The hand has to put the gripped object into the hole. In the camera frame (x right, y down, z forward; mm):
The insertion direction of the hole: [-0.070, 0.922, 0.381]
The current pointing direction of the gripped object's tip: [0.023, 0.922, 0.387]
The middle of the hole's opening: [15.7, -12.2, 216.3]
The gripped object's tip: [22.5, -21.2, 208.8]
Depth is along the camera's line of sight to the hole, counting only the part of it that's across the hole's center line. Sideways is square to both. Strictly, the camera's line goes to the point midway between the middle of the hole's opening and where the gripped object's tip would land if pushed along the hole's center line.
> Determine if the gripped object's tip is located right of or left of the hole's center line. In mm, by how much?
Right, 6.4 mm
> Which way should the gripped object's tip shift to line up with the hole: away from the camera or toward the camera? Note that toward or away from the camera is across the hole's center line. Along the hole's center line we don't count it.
Away
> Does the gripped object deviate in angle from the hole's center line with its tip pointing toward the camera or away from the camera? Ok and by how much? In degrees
Away, 0.9 degrees
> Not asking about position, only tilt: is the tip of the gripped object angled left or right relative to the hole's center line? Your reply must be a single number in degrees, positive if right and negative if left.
5.3
